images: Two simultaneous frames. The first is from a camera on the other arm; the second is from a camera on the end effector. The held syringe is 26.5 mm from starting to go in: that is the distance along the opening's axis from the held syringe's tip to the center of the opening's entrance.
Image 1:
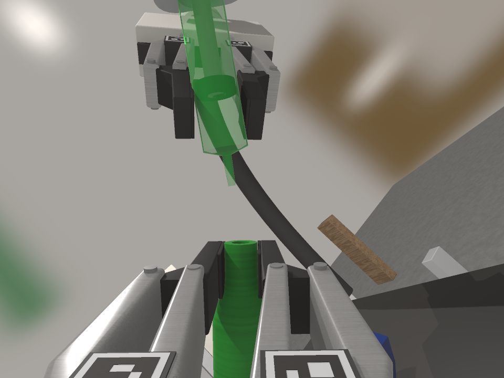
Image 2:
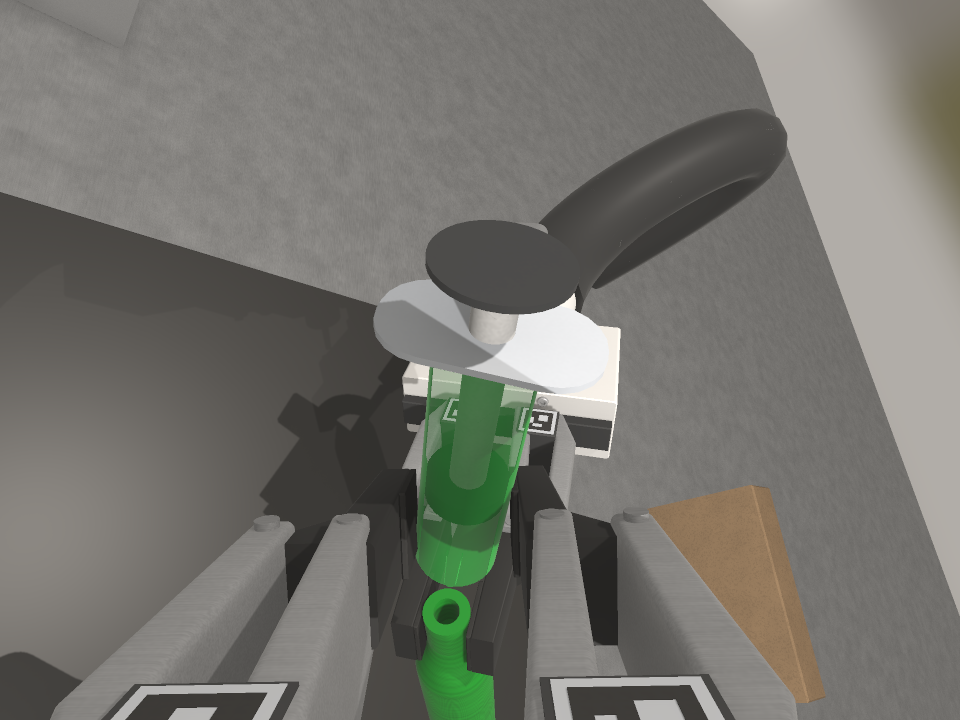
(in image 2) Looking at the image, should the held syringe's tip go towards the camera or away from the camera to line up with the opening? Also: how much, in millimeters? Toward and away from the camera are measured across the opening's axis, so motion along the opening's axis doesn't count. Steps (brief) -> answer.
Image 2: leading end at (450, 581), opening at (446, 611)
Image 1: leading end at (231, 185), opening at (240, 242)
Let g be the gap along the axis, d the offset away from image 2's camera, and s the offset to the right in image 2
s ≈ 2.4 mm
In image 2 it looks 7.5 mm out along the axis: 0.43 g + 0.9 d - 0.01 s = 7.5
In image 1 it looks 26.7 mm out along the axis: 0.99 g - 0.13 d - 0.05 s = 26.7
Solving: g = 26.5 mm, d = -4.3 mm
Answer: 4.3 mm away
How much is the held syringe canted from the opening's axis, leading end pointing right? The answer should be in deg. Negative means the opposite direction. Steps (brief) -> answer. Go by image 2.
Leading end at (450, 581)
50 mm back along its center line: (468, 472)
If it were straight, that would be at (435, 473)
The difference has a component of 32.7 px right
At about 4.39 px/mm, that's 32.7 / 4.39 = 7.4 mm
Its back end leans asin(7.4 / 50) = 9° that way, so its leading end points left
Answer: -9
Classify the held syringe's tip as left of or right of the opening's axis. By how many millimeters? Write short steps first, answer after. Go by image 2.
Leading end at (450, 581), opening at (446, 611)
Gap along the axis ≈ 26.5 mm
Pushed straight in, it lands at (455, 622)
Its miss has a component of 7.7 px right
Scale that way ≈ 3.2 px/mm
Offset = 7.7 / 3.2 = 2.4 mm
Answer: 2.4 mm right
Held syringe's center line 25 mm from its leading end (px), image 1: (223, 133)
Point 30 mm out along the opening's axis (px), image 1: (239, 177)
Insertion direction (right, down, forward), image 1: [0.02, 1.00, -0.02]
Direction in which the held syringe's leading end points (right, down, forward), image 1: [0.17, 0.99, 0.02]
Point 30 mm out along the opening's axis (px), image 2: (438, 562)
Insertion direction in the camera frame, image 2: [0.03, 0.74, 0.68]
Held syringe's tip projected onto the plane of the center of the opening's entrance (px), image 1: (233, 241)
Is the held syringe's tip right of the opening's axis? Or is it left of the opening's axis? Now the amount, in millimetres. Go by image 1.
3.6 mm left
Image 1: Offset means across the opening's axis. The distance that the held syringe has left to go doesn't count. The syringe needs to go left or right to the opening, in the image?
Right
